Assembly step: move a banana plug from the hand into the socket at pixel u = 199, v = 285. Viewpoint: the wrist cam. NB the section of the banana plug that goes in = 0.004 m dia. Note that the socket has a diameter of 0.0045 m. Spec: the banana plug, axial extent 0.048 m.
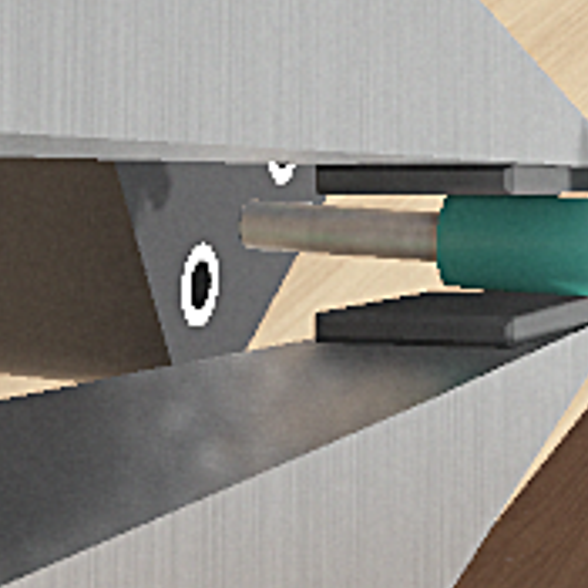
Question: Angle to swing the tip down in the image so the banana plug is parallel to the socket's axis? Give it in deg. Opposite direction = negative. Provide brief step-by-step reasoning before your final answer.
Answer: Tip at (244,224)
20 mm back along its center line: (475,239)
If it were straight, that would be at (475,239)
The difference has a component of 0.0 px up in the image
At about 12.69 px/mm, that's 0.0 / 12.69 = 0.0 mm
Its tail end leans asin(0.0 / 20) = 0° that way
So: 0

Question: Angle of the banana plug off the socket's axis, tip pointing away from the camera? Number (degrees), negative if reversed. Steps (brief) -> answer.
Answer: If it were straight, the banana plug would be seen about 66° from end-on
It's seen about 66° from end-on
Its tail end leans 66 - 66 = 0°
So: 0

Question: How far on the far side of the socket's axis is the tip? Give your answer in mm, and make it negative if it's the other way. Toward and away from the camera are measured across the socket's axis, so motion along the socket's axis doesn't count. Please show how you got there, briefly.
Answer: Tip at (244,224), socket at (199,285)
Gap along the axis ≈ 6.9 mm
Pushed straight in, it lands at (169,218)
Its miss has a component of 36.0 px toward the camera
Scale that way ≈ 5.04 px/mm
Offset = 36.0 / 5.04 = 7.1 mm
So: -7.1
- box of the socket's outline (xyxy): [188, 259, 210, 311]
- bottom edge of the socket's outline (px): (197,311)
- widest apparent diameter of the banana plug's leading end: 34 px
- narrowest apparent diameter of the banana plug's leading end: 14 px
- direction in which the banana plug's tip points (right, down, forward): [-0.94, -0.03, 0.33]
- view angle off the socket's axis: 65°
